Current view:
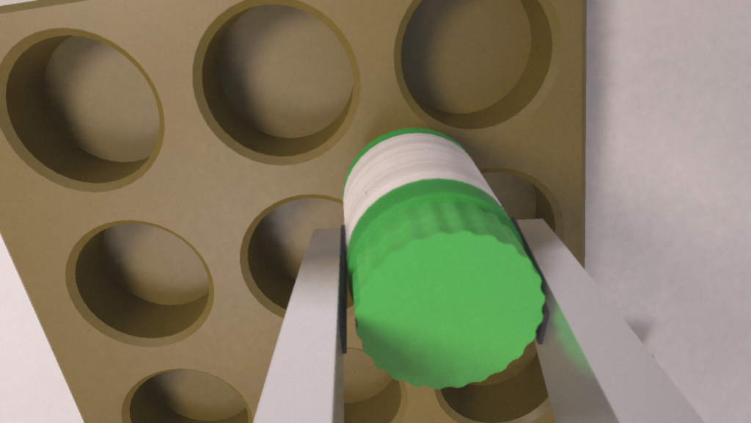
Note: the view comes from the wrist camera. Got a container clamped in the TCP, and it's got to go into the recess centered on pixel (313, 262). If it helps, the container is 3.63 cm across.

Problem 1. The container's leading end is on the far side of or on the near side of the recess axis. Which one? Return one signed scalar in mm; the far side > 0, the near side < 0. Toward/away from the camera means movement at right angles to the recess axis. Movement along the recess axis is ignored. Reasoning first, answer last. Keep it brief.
Leading end at [410, 190], recess at [313, 262]
Gap along the axis ≈ 9.8 mm
Pushed straight in, it lands at [407, 178]
Its miss has a component of 84.4 px to the near side
Scale that way ≈ 3.1 px/mm
Offset = 84.4 / 3.1 = 27.2 mm
So: -27.2

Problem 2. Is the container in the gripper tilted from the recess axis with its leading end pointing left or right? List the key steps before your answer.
Leading end at [410, 190]
50 mm back along its center line: [443, 295]
If it were straight, that would be at [432, 283]
The difference has a component of 12.2 px right
At about 5.27 px/mm, that's 12.2 / 5.27 = 2.3 mm
Its back end leans asin(2.3 / 50) = 3° that way, so its leading end points left
So: Left

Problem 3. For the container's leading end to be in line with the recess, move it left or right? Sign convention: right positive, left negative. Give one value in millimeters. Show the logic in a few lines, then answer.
Leading end at [410, 190], recess at [313, 262]
Gap along the axis ≈ 9.8 mm
Pushed straight in, it lands at [407, 178]
Its miss has a component of 93.5 px right
Scale that way ≈ 3.39 px/mm
Offset = 93.5 / 3.39 = 27.6 mm
So: -27.6

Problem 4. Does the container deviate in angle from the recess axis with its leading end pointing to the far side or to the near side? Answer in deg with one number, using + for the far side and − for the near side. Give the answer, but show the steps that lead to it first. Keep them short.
Leading end at [410, 190]
50 mm back along its center line: [443, 295]
If it were straight, that would be at [432, 283]
The difference has a component of 12.3 px to the far side
At about 4.61 px/mm, that's 12.3 / 4.61 = 2.7 mm
Its back end leans asin(2.7 / 50) = 3° that way, so its leading end points to the near side
So: -3
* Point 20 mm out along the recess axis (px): [308, 297]
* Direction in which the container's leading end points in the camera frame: [-0.07, -0.44, 0.90]
